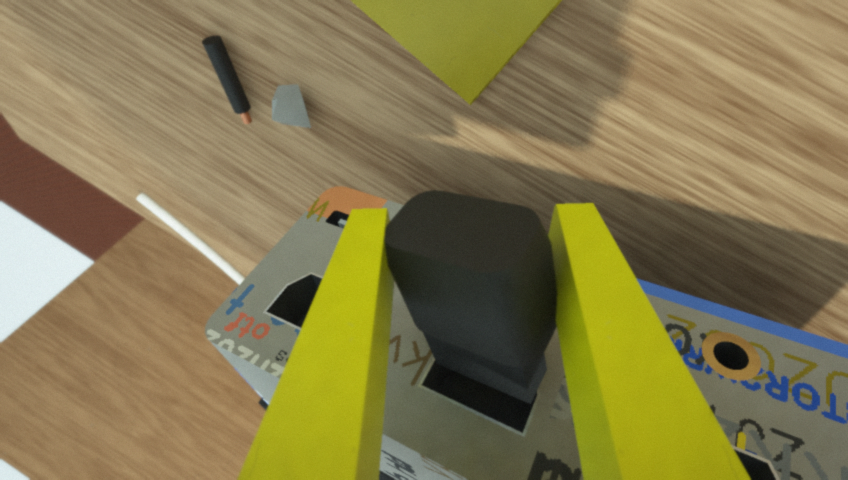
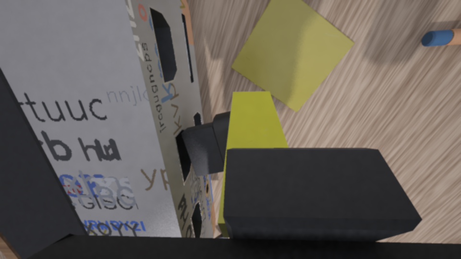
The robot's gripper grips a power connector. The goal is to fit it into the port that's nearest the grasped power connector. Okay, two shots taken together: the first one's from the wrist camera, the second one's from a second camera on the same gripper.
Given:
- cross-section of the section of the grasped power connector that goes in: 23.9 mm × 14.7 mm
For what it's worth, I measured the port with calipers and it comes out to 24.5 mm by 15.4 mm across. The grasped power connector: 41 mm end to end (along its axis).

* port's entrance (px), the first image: (483, 378)
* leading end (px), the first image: (495, 356)
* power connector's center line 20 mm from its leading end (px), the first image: (480, 303)
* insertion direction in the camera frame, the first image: [0.10, 0.65, 0.75]
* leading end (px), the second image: (193, 149)
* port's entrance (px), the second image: (185, 153)
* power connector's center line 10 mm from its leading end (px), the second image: (211, 145)
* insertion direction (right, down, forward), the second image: [-1.00, 0.03, 0.08]
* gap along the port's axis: 2.4 mm
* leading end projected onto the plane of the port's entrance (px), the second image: (188, 149)
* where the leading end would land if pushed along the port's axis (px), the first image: (495, 361)

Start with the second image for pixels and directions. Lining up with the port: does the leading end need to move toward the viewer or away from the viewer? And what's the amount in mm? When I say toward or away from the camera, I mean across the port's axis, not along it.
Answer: 4.8 mm toward

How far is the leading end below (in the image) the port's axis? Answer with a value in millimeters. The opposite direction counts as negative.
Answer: -1.7

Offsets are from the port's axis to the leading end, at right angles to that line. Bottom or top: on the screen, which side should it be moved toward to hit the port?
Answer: bottom

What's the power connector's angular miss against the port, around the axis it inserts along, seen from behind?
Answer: 4 degrees clockwise

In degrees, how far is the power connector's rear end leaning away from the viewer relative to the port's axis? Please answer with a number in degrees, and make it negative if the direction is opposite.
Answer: -5

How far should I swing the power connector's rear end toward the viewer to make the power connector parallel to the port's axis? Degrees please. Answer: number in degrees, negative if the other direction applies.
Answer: -5
